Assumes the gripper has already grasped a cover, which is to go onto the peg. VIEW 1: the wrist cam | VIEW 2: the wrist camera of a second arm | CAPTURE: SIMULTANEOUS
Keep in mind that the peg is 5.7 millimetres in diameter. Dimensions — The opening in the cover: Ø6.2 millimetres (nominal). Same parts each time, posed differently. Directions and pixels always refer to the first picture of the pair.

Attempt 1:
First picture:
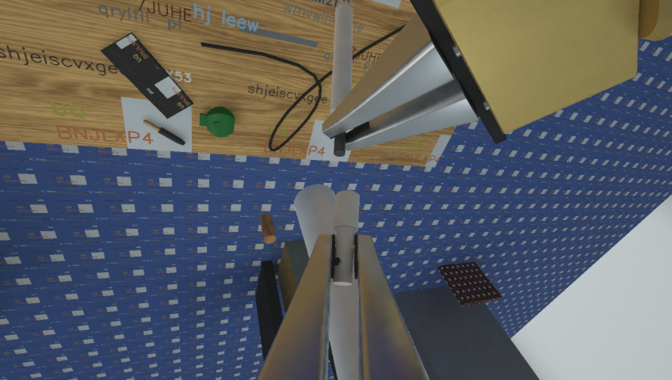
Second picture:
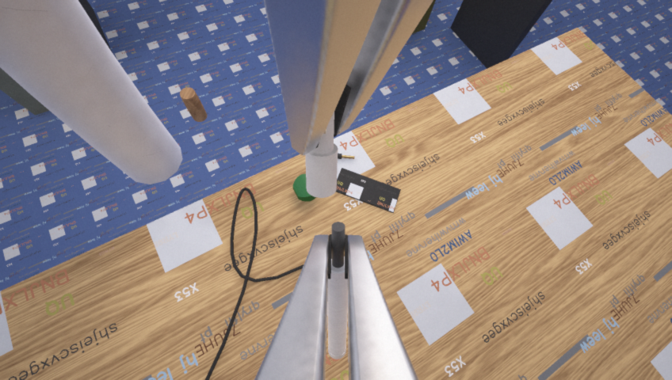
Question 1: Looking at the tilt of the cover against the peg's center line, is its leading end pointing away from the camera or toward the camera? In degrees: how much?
0 degrees

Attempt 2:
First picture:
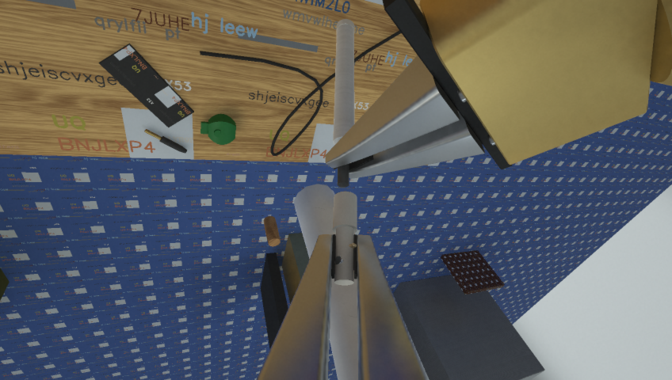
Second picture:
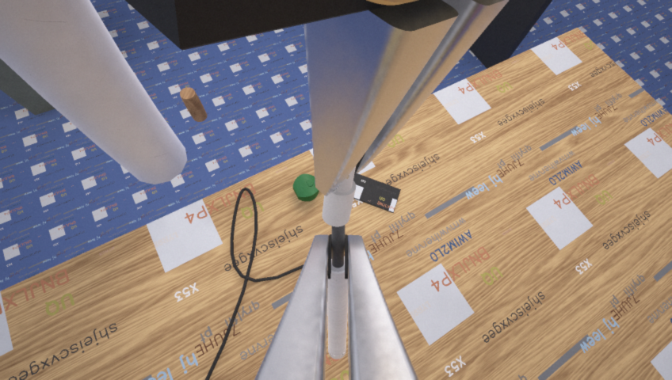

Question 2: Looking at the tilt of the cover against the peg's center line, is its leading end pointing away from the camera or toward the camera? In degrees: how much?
away, 8 degrees

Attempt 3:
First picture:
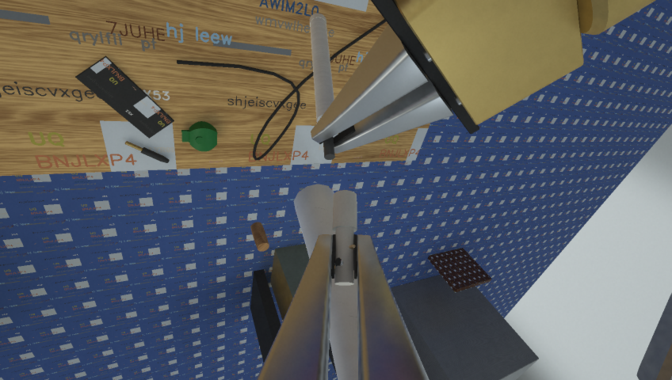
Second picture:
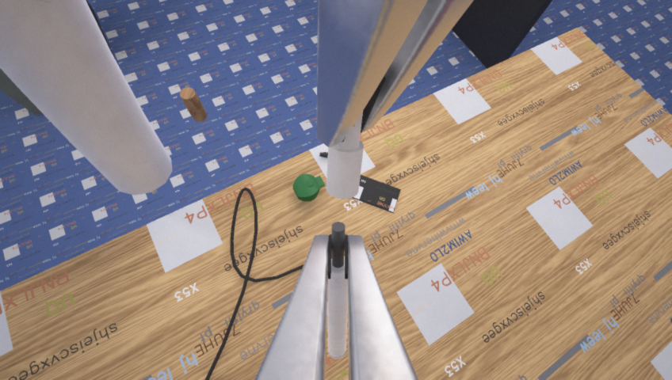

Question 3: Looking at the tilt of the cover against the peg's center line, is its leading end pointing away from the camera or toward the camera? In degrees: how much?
0 degrees

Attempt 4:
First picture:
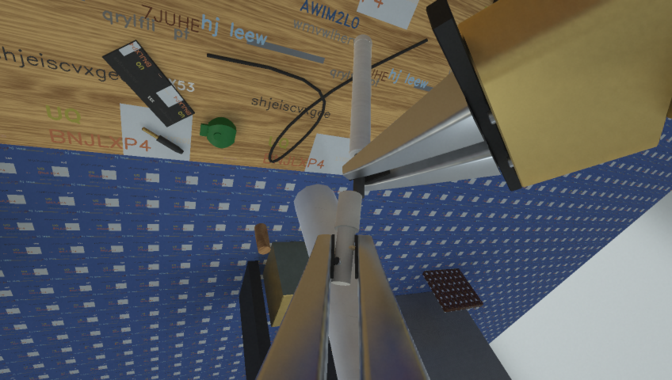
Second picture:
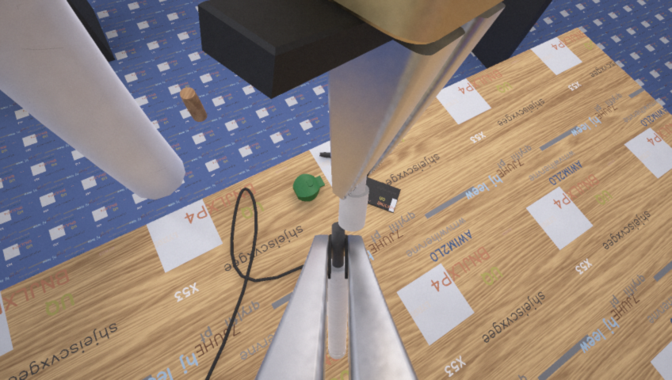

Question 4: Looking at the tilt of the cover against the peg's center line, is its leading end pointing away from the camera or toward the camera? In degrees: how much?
0 degrees

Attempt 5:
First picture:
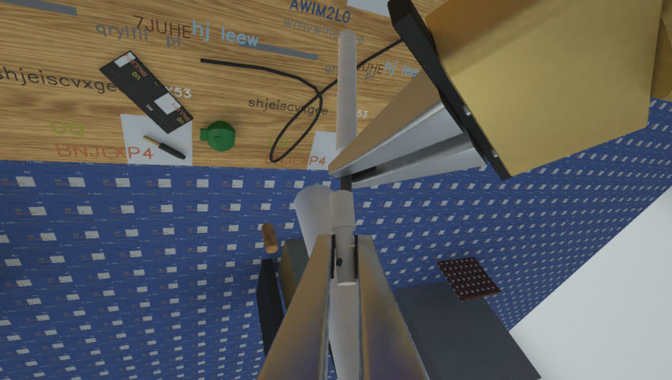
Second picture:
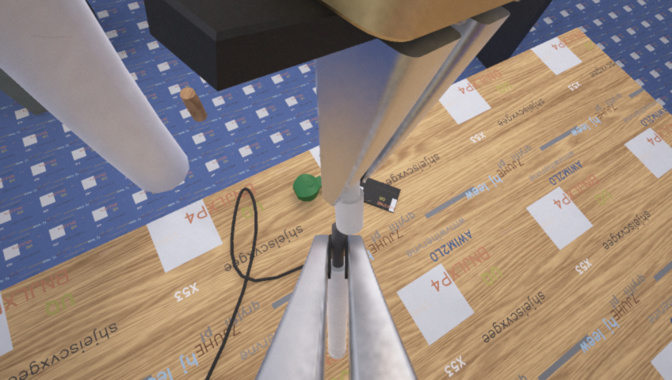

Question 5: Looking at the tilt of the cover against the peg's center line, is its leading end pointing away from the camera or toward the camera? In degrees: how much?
0 degrees

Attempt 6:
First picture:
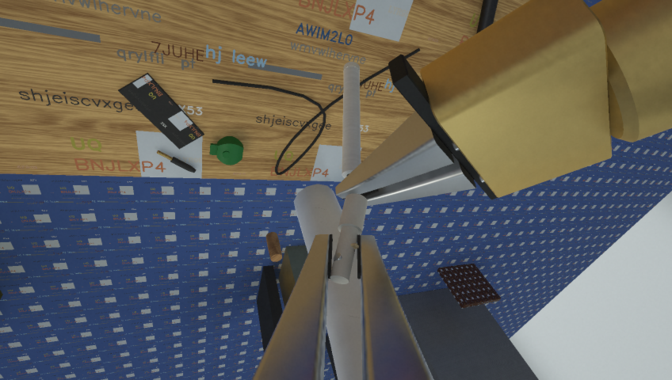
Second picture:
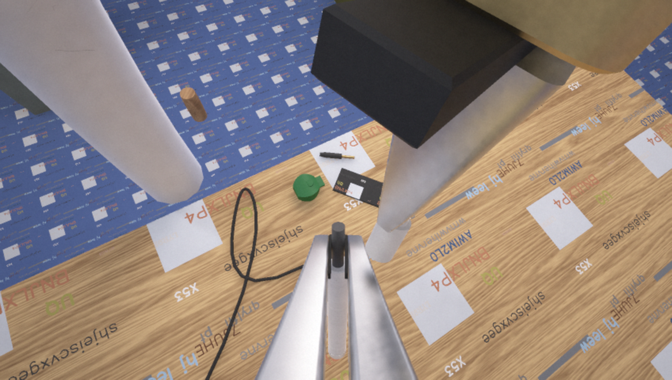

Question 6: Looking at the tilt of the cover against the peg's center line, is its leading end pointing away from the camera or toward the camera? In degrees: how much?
away, 12 degrees
